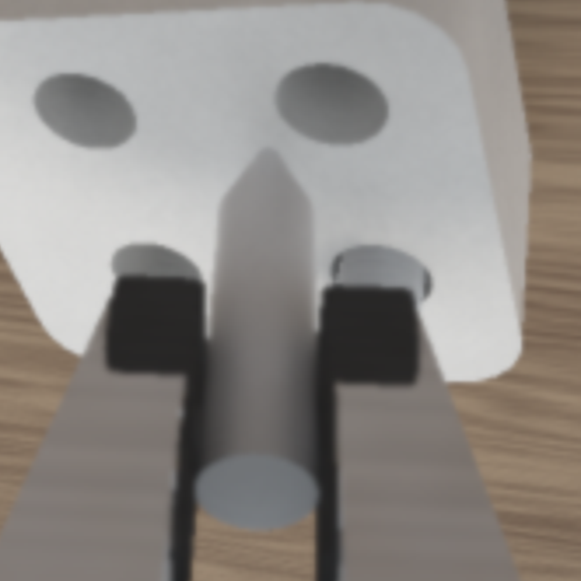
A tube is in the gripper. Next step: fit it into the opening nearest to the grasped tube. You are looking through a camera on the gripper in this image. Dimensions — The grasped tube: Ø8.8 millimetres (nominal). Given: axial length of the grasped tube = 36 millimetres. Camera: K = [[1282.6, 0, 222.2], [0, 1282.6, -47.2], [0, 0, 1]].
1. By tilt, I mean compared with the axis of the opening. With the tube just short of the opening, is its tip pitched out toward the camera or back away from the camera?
Back away from the camera
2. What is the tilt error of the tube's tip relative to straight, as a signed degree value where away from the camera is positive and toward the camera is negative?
+8°
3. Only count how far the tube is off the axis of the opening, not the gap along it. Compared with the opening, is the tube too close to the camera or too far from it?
Too far
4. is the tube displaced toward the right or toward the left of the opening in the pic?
toward the left
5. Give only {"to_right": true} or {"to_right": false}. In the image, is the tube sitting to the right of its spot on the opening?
{"to_right": false}
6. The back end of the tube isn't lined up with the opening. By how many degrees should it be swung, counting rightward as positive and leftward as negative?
-9°
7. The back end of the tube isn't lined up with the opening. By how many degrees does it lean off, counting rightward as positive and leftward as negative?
+9°
